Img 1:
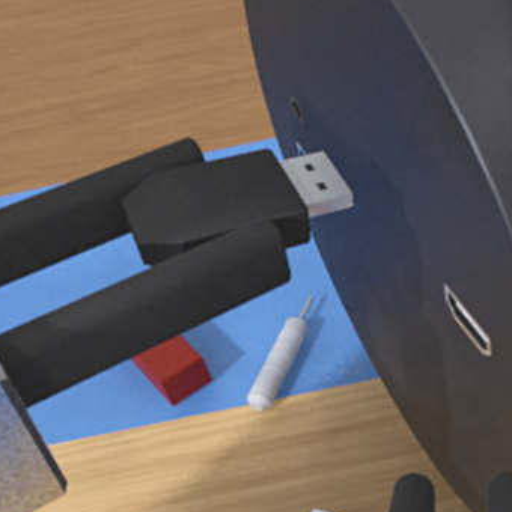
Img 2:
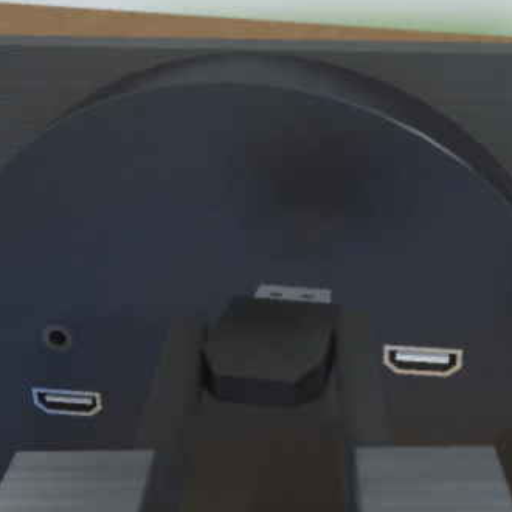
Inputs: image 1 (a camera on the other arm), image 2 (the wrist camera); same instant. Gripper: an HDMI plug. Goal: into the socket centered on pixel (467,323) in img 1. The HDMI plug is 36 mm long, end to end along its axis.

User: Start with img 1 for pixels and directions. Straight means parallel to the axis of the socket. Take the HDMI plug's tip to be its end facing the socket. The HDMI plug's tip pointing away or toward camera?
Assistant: away

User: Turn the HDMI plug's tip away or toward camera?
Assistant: toward

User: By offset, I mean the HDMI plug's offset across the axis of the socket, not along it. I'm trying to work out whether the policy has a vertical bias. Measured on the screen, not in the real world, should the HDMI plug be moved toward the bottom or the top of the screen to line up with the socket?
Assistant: Bottom

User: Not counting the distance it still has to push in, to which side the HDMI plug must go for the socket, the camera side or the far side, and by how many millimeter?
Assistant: To the camera side, 3.8 mm.

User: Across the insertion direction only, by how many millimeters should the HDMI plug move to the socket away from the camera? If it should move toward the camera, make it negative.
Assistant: -3.8 mm

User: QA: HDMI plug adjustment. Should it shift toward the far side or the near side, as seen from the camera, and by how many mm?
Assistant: Near side, 3.8 mm

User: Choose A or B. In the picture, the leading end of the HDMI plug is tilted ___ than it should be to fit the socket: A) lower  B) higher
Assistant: A

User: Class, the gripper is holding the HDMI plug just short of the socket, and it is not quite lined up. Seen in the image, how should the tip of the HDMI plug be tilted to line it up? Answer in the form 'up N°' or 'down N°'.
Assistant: up 7°

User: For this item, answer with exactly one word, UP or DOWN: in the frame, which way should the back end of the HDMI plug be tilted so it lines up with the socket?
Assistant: DOWN
